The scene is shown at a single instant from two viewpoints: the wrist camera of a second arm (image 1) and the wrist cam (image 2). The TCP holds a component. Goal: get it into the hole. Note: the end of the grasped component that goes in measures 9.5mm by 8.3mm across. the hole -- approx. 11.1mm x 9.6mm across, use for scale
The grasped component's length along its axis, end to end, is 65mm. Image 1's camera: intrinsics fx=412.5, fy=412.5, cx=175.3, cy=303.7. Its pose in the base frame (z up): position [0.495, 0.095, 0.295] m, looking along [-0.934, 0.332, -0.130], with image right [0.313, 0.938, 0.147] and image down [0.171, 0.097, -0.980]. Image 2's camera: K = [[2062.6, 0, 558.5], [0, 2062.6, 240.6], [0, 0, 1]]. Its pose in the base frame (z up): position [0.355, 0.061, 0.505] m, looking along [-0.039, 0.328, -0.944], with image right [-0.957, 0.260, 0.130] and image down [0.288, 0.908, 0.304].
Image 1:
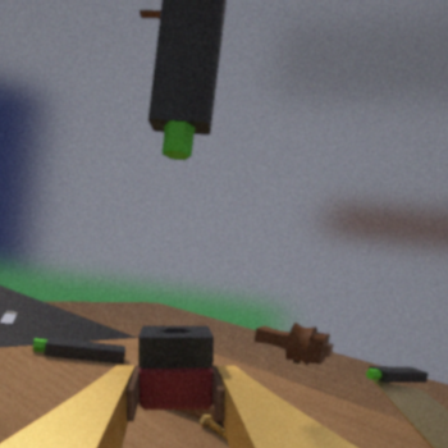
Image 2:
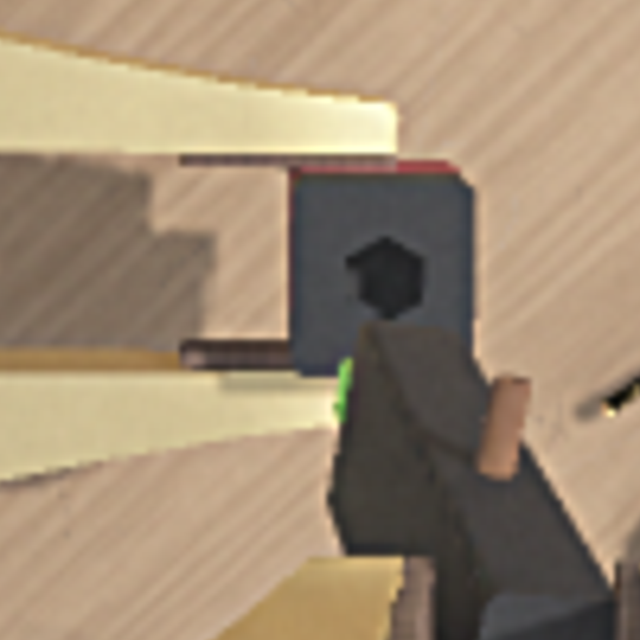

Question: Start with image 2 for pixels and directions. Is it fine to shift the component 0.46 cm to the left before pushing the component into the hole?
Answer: Not yet. That move goes the wrong way. Swing the component's rear end 5° to the left and 7° toward the top of the picture, pivoting on its tip. Twist it 9° anticlockwise, as seen from its rear end. Move the component 0.46 cm to the right. Then guide it straight in.
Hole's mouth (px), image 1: (175, 331)
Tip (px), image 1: (176, 155)
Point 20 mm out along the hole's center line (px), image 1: (175, 271)
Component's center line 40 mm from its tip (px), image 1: (191, 26)
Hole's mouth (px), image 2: (384, 280)
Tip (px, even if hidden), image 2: (379, 388)
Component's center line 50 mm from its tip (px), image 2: (487, 627)
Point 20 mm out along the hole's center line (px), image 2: (397, 312)
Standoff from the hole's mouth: 5.62 cm
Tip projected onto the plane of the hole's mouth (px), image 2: (346, 281)
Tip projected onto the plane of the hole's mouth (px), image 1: (176, 333)
